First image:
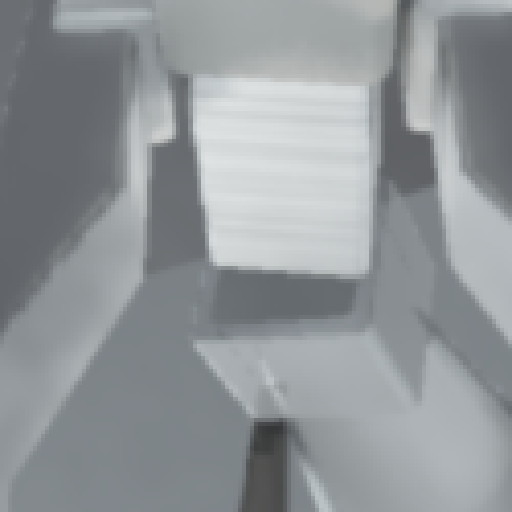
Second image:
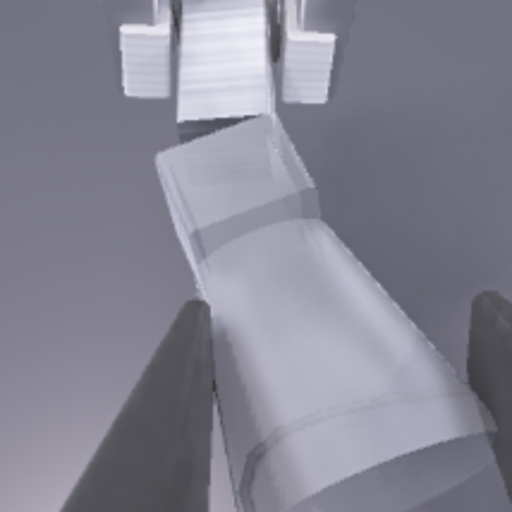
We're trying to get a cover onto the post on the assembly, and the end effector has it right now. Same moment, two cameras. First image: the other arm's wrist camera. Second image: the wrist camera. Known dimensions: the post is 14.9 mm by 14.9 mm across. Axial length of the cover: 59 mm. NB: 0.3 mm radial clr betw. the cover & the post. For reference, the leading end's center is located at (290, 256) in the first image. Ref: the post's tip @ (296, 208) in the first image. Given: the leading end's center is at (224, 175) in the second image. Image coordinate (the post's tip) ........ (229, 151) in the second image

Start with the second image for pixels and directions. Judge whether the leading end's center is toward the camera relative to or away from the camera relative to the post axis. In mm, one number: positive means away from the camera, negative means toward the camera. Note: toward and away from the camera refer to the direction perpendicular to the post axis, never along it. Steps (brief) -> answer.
The second image: leading end at (224, 175), post at (229, 151)
The first image: leading end at (290, 256), post at (296, 208)
Let g be the gap along the axis, d the offset away from the second image's camera, and s the offset to the right in the second image
s ≈ -0.8 mm
In the second image it looks 3.7 mm out along the axis: 0.72 g + 0.69 d = 3.7
In the first image it looks 4.9 mm out along the axis: 0.59 g - 0.81 d + 0.04 s = 4.9
Solving: g = 6.5 mm, d = -1.4 mm
Answer: -1.4
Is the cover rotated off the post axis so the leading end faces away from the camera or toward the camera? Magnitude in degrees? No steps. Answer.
3° away
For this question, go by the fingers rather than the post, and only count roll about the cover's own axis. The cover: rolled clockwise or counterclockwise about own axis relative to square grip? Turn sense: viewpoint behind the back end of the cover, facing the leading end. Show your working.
Across its leading end, its midline runs from (165, 197) to (281, 154)
Square in the fingers, that would run from (164, 192) to (282, 159)
So it's rolled about 6° counterclockwise
Answer: counterclockwise
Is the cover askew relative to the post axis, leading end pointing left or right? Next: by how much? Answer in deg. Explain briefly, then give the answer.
Leading end at (224, 175)
50 mm back along its center line: (351, 437)
If it were straight, that would be at (226, 465)
The difference has a component of 125.1 px right
At about 7.64 px/mm, that's 125.1 / 7.64 = 16.4 mm
Its back end leans asin(16.4 / 50) = 19° that way, so its leading end points left
Answer: 19° left
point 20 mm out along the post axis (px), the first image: (302, 314)
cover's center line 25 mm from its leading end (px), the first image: (368, 376)
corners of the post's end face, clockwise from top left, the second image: (175, 121), (271, 113), (278, 179), (189, 186)
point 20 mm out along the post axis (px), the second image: (230, 250)
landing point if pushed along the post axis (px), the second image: (223, 145)
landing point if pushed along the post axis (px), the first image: (288, 220)
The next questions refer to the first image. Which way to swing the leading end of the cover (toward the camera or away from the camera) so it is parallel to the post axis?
toward
